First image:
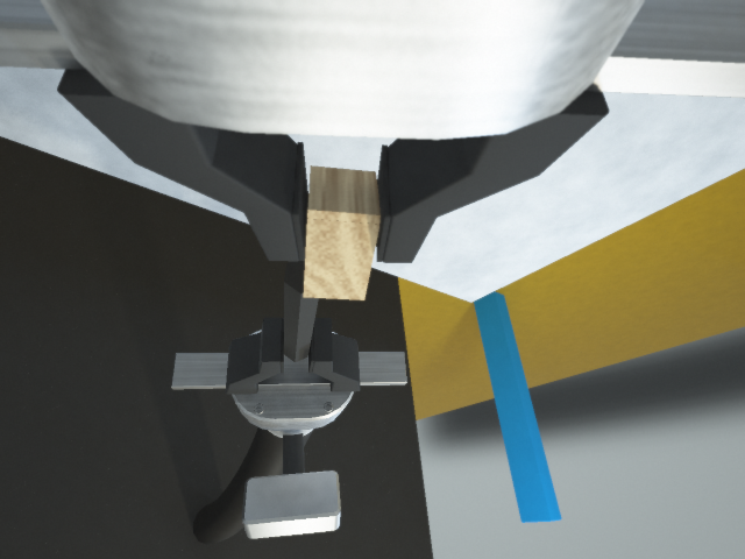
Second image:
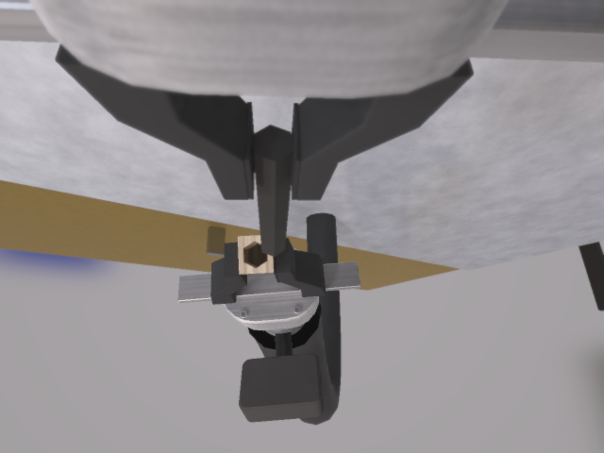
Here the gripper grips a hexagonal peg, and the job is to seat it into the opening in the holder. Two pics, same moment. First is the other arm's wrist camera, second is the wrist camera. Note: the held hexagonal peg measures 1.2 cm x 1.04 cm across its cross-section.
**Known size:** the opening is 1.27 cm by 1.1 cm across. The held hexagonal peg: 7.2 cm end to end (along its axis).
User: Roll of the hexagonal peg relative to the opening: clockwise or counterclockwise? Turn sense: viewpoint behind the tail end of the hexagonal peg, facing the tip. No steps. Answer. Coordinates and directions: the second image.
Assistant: counterclockwise
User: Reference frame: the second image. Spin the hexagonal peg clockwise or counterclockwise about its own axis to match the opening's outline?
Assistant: clockwise
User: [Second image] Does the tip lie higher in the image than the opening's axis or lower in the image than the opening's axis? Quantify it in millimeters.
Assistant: 4 mm higher
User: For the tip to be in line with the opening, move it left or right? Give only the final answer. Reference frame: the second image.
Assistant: left
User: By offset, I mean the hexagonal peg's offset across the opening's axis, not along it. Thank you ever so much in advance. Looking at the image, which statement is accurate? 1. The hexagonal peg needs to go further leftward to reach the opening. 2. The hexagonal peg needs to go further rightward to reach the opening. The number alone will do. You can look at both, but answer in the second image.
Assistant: 1
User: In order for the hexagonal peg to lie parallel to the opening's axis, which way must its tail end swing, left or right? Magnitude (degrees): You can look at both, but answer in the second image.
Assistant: 0°
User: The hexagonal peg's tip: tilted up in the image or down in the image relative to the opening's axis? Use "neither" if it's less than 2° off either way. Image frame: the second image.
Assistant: down
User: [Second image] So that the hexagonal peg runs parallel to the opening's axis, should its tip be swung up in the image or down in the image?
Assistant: up
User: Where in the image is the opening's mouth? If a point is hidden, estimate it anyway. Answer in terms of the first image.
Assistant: (333, 274)
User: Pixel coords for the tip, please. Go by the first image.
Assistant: (303, 274)
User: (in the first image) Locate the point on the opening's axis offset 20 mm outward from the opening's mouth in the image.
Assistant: (328, 321)
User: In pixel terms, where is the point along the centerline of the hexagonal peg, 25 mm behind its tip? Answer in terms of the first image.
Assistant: (300, 308)
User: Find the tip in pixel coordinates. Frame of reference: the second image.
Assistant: (272, 244)
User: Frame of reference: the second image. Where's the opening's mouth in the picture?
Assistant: (255, 254)
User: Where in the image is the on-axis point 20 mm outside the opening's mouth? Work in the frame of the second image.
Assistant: (252, 253)
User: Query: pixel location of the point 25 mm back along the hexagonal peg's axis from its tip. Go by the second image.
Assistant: (272, 221)
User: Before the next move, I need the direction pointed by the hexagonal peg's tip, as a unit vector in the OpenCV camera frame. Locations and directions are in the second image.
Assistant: [-0.06, 0.40, 0.91]
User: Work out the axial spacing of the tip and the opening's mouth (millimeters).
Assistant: 4
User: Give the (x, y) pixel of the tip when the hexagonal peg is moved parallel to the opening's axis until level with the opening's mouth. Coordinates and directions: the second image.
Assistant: (272, 245)
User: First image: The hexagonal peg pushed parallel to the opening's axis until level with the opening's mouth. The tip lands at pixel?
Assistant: (304, 263)
